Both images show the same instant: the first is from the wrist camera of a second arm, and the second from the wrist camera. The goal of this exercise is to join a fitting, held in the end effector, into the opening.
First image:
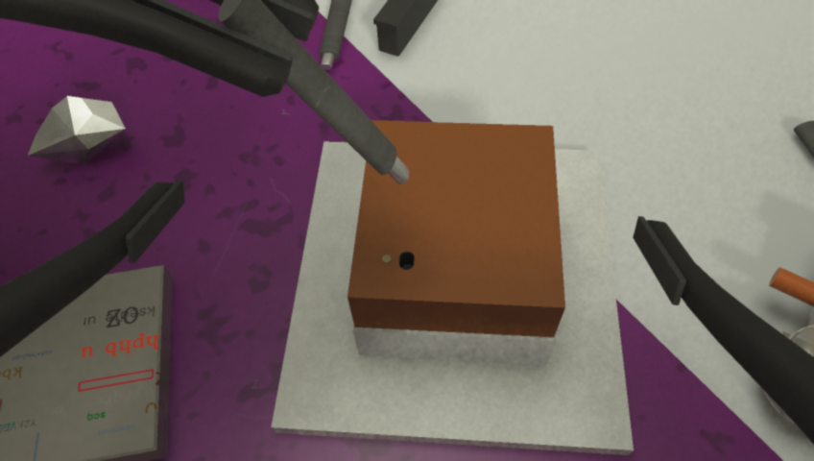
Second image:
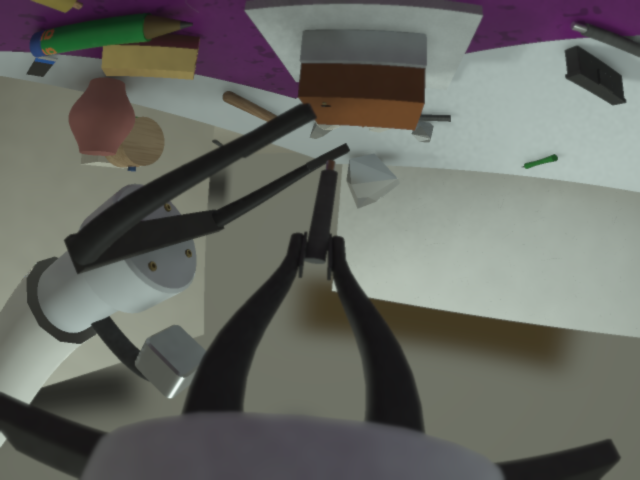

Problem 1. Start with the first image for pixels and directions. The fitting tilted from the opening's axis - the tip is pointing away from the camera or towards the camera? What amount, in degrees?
Towards, 5.0 degrees
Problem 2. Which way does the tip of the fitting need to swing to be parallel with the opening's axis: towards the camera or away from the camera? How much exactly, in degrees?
Away, 5.0 degrees
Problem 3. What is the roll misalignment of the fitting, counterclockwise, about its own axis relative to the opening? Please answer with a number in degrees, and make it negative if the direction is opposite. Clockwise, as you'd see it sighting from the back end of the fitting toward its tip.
-2.0
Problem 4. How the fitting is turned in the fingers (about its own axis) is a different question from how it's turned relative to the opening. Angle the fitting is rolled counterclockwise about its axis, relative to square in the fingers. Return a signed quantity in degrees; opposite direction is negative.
6.9
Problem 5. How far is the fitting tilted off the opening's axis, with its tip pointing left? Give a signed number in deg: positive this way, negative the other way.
-30.3
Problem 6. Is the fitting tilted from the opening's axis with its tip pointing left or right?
Right
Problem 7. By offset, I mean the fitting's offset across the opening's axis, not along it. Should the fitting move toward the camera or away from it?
toward
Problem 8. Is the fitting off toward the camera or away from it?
away
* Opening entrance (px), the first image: (406, 260)
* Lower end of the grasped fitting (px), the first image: (403, 176)
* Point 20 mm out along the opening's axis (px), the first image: (403, 209)
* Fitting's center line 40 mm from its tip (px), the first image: (260, 30)
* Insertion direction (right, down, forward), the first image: [0.04, 0.54, 0.84]
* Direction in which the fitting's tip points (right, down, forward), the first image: [0.54, 0.50, 0.68]
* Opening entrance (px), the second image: (326, 106)
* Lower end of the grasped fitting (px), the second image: (331, 162)
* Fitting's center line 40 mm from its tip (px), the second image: (317, 246)
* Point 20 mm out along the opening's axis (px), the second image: (322, 150)
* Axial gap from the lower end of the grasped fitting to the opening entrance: 25.0 mm
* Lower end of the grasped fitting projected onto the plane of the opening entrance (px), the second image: (335, 106)
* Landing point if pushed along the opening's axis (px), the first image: (407, 244)
